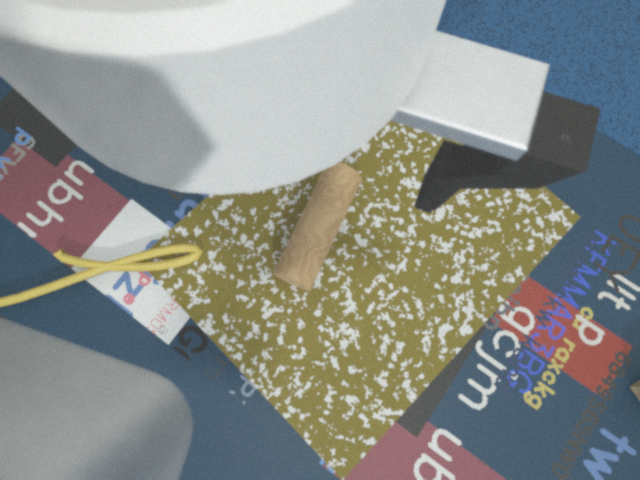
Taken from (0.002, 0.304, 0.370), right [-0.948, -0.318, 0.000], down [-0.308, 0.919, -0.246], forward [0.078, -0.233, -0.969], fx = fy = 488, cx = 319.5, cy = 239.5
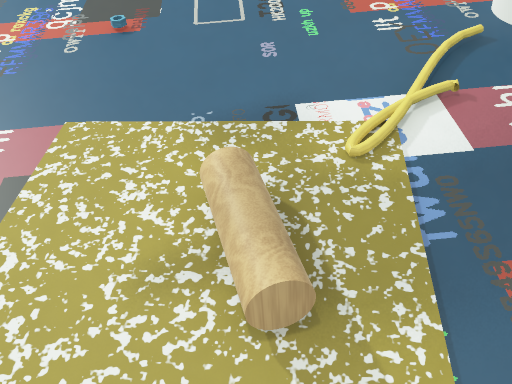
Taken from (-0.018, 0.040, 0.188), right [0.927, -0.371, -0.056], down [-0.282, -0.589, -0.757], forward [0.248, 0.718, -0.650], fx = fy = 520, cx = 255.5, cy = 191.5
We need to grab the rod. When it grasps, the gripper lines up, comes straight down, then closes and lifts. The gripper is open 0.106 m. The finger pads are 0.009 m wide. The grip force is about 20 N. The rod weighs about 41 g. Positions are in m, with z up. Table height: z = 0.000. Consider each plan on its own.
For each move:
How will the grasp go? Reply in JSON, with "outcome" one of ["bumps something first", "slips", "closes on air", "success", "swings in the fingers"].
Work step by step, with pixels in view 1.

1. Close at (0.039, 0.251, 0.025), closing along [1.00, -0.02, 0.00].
Open fingertips: (226, 251) and (365, 299)
Their height above the table: 0.025 m
Way in: clear.
The fingers overlap it by 0.005 m from their tips.
They meet a corner or a slope.
That's too steep for friction to hold.
Answer: {"outcome": "slips"}

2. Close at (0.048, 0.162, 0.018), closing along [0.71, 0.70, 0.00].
Open fingertips: (260, 193) and (383, 137)
Their height above the table: 0.018 m
Way in: clear.
The fingers overlap it by 0.008 m from their tips.
They meet a corner or a slope.
That's too steep for friction to hold.
Answer: {"outcome": "slips"}
